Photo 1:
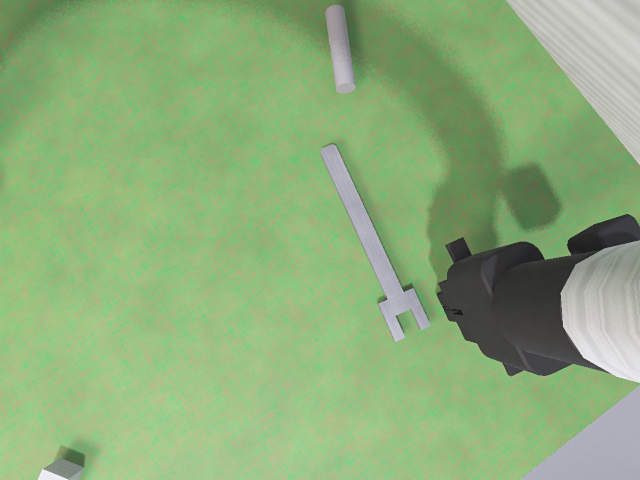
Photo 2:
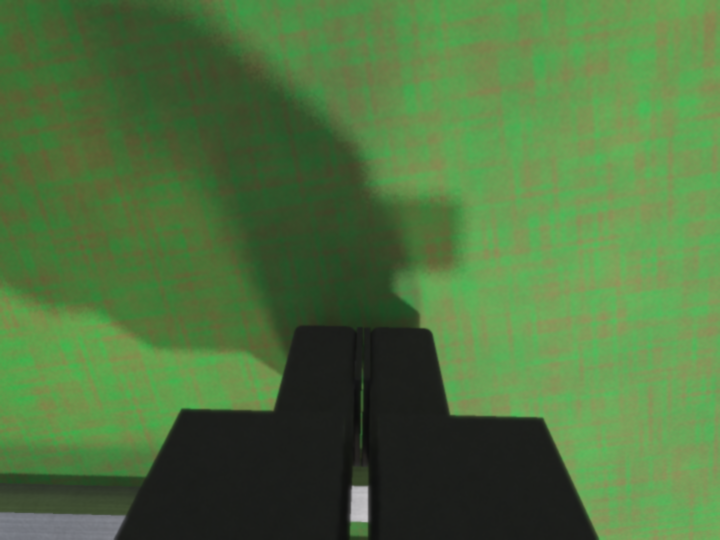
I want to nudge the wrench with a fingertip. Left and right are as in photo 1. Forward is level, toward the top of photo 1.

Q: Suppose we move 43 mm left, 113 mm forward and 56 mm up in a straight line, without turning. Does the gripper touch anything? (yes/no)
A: no
